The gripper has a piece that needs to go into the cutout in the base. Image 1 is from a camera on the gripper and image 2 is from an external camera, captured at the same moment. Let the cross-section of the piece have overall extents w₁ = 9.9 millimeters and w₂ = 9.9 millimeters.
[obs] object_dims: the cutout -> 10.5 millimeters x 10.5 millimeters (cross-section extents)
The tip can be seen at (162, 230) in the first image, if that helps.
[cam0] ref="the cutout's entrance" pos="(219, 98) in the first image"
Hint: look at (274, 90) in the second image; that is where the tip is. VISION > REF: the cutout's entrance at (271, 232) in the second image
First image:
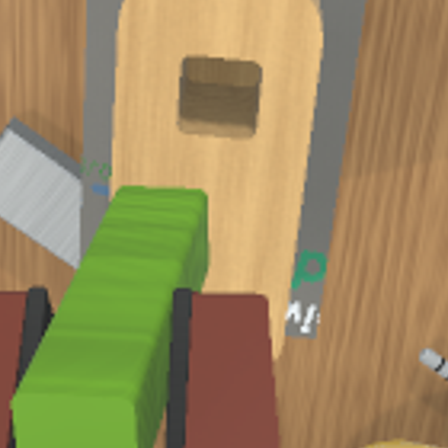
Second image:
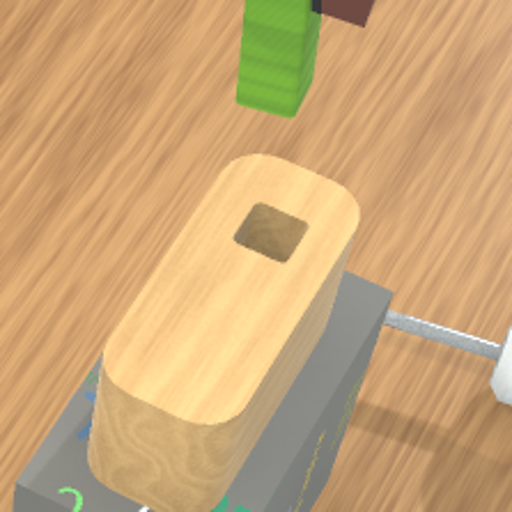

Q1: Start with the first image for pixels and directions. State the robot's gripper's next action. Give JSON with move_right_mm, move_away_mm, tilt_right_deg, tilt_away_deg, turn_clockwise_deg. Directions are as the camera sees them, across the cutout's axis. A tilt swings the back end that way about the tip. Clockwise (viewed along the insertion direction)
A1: {"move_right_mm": 4.2, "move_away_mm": -3.3, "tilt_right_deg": 5, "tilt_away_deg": 0, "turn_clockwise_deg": 6}

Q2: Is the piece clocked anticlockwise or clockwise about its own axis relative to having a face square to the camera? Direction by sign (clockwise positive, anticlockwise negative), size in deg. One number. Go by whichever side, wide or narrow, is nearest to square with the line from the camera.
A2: -22
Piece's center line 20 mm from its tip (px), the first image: (128, 318)
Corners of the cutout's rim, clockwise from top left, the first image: (181, 54), (263, 62), (255, 140), (175, 133)
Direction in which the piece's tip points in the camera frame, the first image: [0.13, -0.54, 0.83]
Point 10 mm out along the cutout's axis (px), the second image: (281, 193)
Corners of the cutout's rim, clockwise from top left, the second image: (257, 200), (311, 224), (285, 265), (230, 240)
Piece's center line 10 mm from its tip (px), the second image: (279, 41)
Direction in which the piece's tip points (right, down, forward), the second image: [0.07, 0.51, 0.86]
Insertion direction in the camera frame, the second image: [0.00, 0.48, 0.88]
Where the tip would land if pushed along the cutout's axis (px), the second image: (240, 233)
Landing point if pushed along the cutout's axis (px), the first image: (183, 117)

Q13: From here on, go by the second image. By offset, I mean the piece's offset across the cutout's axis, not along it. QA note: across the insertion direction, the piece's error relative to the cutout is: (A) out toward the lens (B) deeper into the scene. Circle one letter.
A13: A

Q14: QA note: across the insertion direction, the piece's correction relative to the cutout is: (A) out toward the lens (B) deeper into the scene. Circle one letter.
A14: B
